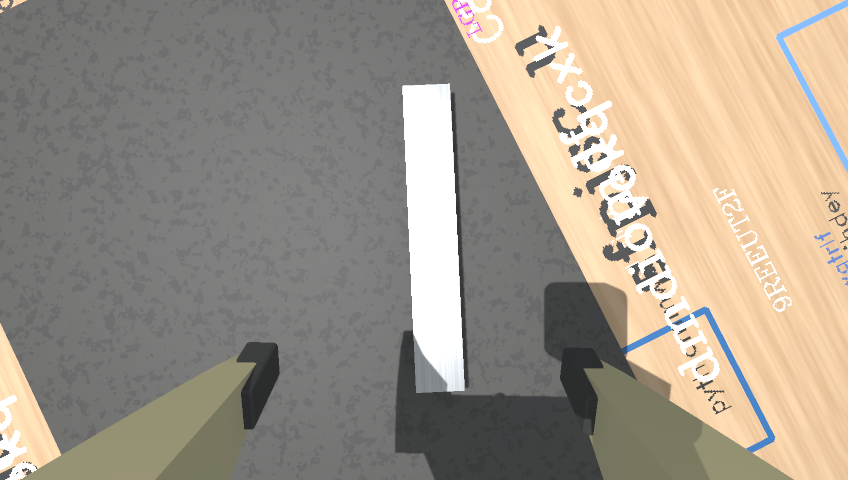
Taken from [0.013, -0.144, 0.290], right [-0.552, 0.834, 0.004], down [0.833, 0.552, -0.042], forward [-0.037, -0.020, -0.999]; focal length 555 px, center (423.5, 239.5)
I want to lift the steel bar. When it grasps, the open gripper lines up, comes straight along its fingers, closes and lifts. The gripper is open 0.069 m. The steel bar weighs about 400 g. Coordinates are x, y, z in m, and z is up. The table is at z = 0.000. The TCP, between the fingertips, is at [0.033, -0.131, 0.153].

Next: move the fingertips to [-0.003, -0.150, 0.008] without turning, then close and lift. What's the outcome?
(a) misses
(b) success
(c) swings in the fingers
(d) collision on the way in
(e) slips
b

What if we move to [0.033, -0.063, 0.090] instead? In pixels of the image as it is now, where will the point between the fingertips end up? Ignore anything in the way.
[580, 436]

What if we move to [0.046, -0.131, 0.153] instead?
[390, 407]

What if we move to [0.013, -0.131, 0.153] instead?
[464, 293]

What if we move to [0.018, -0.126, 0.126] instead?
[462, 313]

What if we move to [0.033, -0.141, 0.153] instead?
[389, 339]

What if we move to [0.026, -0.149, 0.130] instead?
[383, 291]

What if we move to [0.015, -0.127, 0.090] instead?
[459, 294]
